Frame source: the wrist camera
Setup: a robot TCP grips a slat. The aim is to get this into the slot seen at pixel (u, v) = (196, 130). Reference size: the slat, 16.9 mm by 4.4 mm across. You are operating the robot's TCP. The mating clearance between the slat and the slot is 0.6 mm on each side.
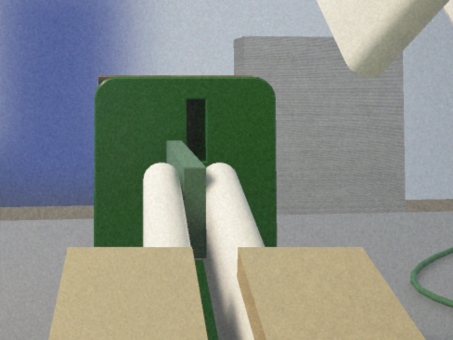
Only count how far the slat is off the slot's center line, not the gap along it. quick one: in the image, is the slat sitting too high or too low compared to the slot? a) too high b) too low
b
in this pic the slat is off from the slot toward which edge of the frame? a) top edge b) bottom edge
b
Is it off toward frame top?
No
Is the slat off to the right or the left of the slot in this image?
The left
